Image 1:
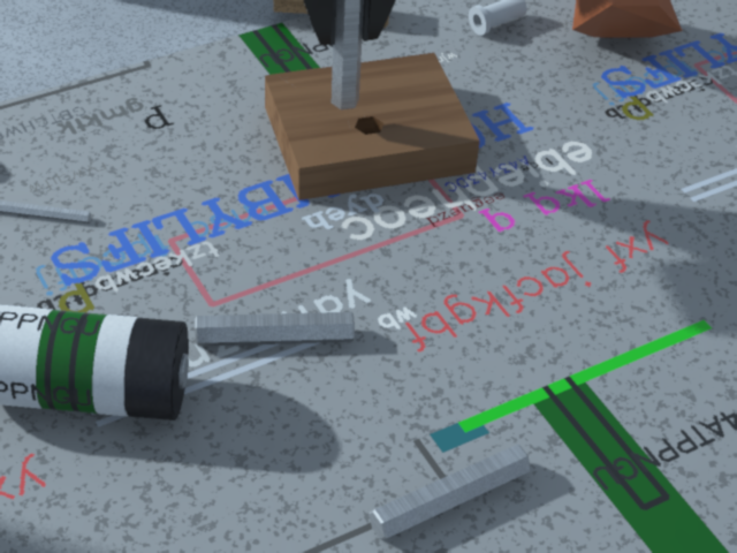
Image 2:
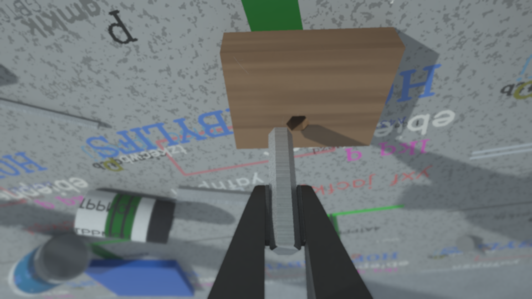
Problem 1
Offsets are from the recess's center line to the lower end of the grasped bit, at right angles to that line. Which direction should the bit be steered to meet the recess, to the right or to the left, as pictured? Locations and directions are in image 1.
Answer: It should be steered to the right.

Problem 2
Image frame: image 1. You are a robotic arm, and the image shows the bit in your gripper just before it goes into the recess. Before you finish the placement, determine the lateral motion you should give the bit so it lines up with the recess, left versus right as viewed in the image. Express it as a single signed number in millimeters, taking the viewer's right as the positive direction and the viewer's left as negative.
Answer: +7.8 mm
